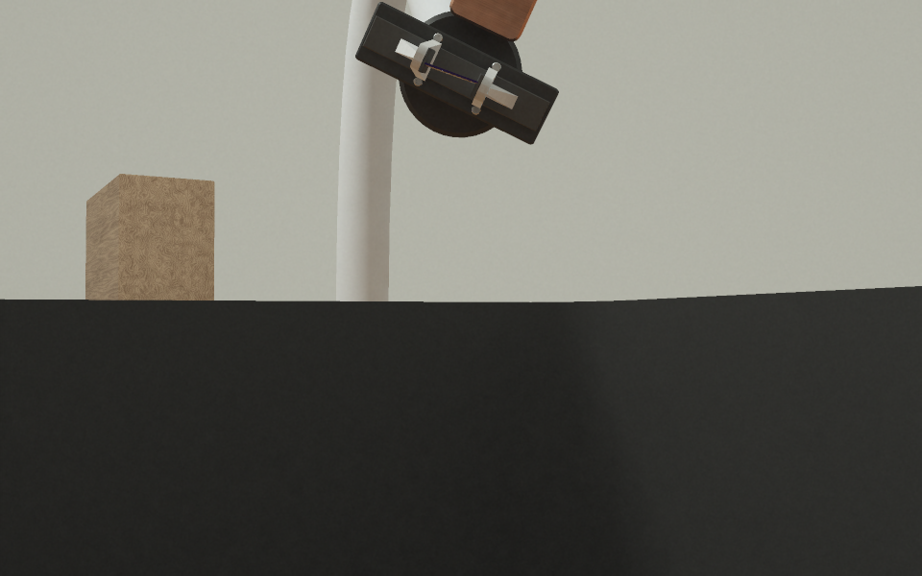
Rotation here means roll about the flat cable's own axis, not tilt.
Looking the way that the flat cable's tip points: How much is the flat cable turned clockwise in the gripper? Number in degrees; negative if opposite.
6.3
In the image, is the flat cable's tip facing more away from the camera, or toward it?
toward
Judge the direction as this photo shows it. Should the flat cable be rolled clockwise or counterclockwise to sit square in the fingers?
clockwise
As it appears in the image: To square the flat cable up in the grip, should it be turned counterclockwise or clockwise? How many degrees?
clockwise, 6.3°
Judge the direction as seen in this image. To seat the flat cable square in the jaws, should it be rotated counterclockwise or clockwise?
clockwise
